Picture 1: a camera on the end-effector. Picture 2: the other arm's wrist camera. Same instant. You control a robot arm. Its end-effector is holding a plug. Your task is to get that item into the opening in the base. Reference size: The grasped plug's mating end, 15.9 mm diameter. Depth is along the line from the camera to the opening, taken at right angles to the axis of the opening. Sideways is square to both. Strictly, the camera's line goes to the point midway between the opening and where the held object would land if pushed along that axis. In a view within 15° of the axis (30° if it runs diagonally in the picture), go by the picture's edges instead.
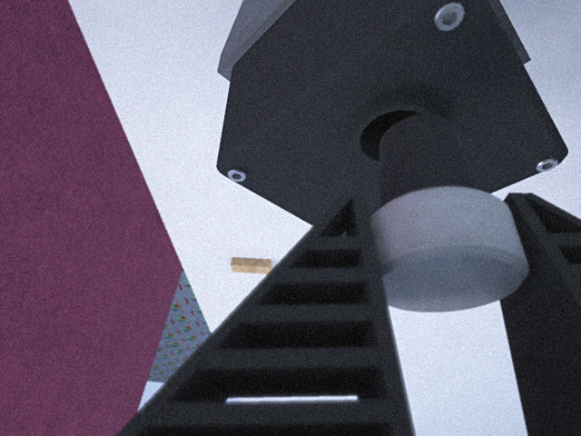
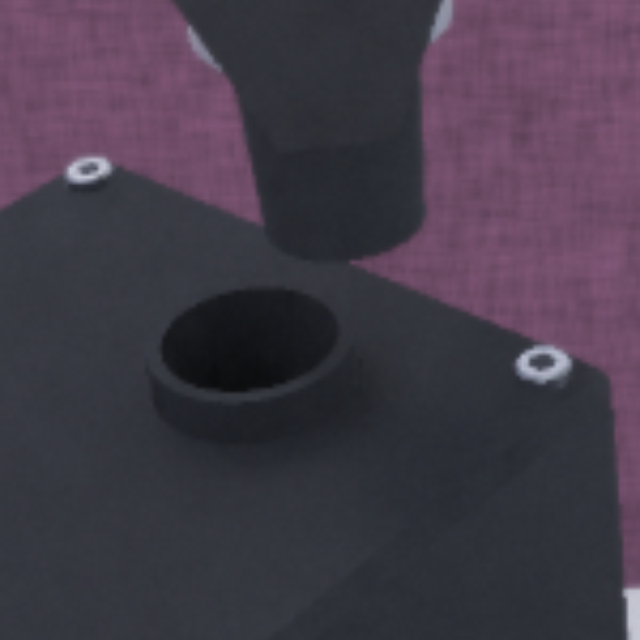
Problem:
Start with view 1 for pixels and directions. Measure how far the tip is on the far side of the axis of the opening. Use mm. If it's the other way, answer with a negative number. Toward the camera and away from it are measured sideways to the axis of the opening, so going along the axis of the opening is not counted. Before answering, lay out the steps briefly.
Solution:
View 1: tip at x=417, y=143, opening at x=395, y=138
View 2: tip at x=345, y=220, opening at x=249, y=338
Let g be the gap along the axis, d the offset away from view 1's camera, and s the offset to the right in view 1
s ≈ 4.0 mm
In view 1 it looks 1.9 mm out along the axis: 0.72 g + 0.69 d - 0.02 s = 1.9
In view 2 it looks 8.9 mm out along the axis: 0.83 g - 0.16 d - 0.54 s = 8.9
Solving: g = 11.6 mm, d = -9.2 mm
Answer: -9.2

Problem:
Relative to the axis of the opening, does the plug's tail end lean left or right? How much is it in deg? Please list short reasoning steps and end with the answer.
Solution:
Tip at x=417, y=143
20 mm back along its center line: x=434, y=234
If it were straight, that would be at x=438, y=234
The difference has a component of 4.2 px left
At about 6.64 px/mm, that's 4.2 / 6.64 = 0.6 mm
Its tail end leans asin(0.6 / 20) = 2° that way, so its tip points right
Answer: left, 2 degrees

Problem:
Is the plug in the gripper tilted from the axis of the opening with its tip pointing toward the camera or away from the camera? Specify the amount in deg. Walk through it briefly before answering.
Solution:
If it were straight, the plug would be seen about 48° from end-on
It's seen about 47° from end-on
Its tail end leans 48 - 47 = 1° toward the camera, so its tip points away from the camera
Answer: away, 1 degree
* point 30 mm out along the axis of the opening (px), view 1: x=418, y=255
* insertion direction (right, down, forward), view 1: [0.01, -0.84, 0.55]
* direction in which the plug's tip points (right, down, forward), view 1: [0.04, -0.84, 0.55]
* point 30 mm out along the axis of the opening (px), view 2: x=205, y=45
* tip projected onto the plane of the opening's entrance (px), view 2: x=358, y=328
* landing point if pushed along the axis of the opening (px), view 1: x=408, y=103

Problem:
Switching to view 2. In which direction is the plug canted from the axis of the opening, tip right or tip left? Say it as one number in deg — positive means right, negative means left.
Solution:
0
